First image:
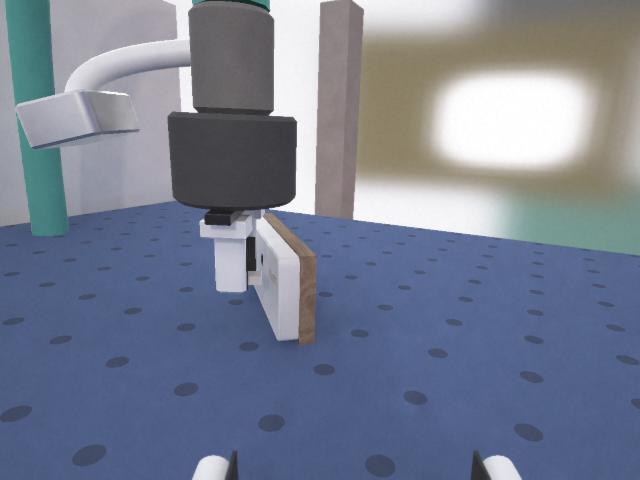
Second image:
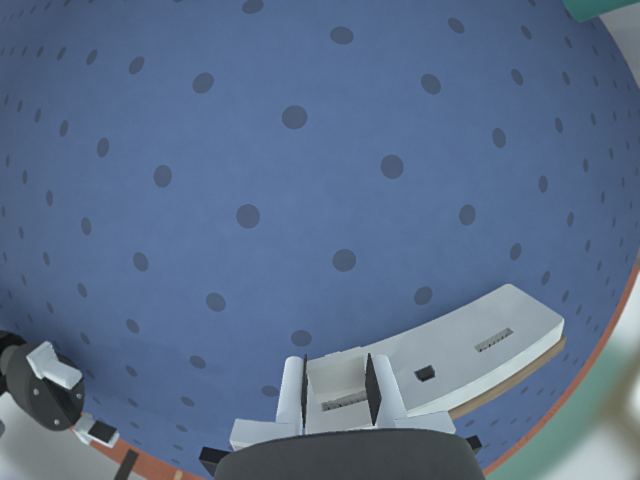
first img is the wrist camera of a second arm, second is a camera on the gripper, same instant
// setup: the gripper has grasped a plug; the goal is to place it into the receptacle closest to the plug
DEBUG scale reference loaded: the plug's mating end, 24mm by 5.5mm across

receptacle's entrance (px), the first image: x=272, y=276
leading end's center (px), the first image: x=261, y=277
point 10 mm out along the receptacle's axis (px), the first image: x=257, y=277
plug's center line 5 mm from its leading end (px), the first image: x=253, y=277
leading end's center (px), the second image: x=340, y=393
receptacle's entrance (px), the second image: x=344, y=401
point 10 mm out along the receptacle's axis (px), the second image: x=339, y=390
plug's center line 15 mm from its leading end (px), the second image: x=336, y=372
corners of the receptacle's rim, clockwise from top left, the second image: x=321, y=403, x=367, y=390, x=369, y=399, x=321, y=411
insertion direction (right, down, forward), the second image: [0.32, 0.92, 0.24]
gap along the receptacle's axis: 7 mm
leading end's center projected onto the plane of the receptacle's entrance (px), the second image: x=344, y=401
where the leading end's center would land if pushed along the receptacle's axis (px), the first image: x=272, y=276
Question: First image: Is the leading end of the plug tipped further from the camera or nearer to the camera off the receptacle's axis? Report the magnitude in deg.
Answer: 8° nearer
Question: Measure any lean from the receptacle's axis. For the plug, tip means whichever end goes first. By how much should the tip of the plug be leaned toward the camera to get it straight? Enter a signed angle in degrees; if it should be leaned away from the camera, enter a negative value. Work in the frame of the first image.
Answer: -8°
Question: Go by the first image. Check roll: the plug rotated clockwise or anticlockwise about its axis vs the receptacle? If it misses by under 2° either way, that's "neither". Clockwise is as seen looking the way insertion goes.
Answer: anticlockwise
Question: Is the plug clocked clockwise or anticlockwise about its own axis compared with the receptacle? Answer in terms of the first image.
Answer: anticlockwise
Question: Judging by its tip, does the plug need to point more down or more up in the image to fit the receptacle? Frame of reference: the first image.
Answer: up
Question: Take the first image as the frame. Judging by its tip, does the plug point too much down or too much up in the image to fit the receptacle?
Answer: down
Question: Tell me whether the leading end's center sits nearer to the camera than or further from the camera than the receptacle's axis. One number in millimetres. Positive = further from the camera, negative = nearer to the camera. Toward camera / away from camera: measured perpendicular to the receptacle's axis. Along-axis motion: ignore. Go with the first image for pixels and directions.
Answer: 0
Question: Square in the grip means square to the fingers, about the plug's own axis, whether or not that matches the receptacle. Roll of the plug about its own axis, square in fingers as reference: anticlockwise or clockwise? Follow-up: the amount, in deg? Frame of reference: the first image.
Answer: 12° anticlockwise
